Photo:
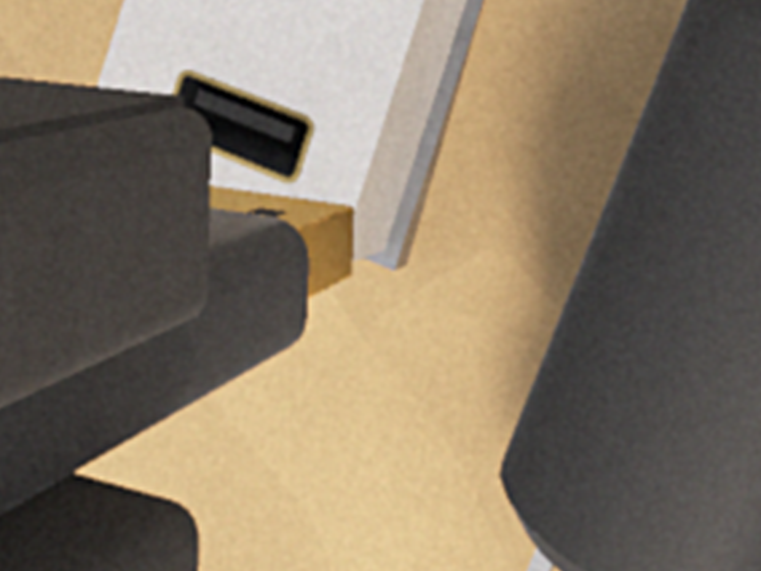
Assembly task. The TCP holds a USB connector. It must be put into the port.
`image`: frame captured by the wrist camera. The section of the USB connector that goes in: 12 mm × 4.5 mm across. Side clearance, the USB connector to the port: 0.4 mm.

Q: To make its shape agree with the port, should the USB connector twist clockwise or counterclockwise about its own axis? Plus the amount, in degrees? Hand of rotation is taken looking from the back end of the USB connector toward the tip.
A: clockwise, 15.0°
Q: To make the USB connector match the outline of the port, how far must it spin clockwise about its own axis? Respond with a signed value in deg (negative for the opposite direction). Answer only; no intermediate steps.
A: 15.0
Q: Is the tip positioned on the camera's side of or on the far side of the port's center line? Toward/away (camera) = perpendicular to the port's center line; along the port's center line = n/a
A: camera's side
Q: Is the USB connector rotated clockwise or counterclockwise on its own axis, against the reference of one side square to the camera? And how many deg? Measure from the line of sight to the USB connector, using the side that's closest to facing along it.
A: clockwise, 26.7°
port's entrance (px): [237, 125]
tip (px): [267, 227]
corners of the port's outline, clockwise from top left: [183, 72], [311, 122], [292, 180], [166, 127]
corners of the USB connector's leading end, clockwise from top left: [186, 180], [356, 204], [353, 277], [184, 248]
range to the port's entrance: 12.7 cm
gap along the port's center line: 31 mm
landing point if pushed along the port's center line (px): [398, 195]
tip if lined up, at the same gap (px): [70, 136]
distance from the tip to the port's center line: 15 mm
